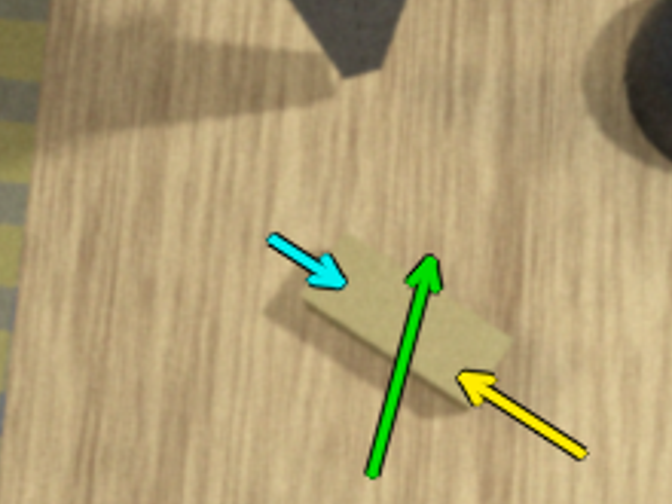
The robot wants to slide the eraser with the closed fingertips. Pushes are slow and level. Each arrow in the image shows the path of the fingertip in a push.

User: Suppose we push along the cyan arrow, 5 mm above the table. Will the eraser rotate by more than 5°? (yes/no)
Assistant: no
